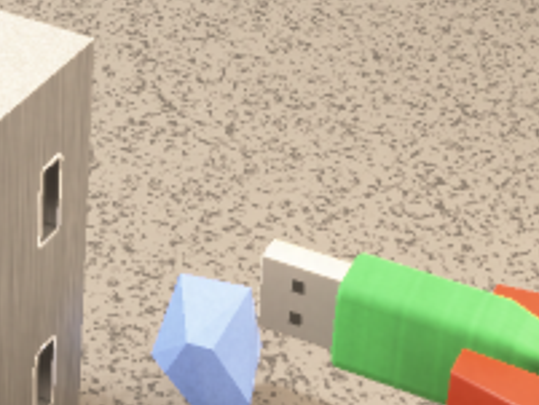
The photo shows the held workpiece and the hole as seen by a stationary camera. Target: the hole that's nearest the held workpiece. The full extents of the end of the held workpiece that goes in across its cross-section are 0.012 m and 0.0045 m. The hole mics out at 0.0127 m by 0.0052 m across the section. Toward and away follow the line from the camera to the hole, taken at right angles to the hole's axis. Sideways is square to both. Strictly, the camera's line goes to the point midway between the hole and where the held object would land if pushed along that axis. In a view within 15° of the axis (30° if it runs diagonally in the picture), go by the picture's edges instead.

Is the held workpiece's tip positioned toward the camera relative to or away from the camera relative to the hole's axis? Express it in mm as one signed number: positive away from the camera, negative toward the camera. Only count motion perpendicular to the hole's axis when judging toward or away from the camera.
0.6

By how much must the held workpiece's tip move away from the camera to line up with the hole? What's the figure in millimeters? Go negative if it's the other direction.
-0.6

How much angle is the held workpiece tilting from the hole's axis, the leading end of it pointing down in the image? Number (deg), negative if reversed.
1

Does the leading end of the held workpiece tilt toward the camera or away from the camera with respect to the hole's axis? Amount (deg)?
toward, 1°

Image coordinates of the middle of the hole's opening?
(50, 200)

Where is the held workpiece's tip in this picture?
(264, 281)

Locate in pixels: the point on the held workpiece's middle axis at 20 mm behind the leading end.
(401, 326)

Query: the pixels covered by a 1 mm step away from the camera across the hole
2.7

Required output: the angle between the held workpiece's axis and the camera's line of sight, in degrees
75°

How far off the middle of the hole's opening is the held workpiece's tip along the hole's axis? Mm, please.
35.1 mm

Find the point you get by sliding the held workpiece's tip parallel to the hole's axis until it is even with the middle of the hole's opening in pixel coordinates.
(50, 205)

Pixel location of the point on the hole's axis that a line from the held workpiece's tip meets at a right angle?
(264, 276)

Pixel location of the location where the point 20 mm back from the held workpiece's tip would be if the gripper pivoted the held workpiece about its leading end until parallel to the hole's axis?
(400, 329)
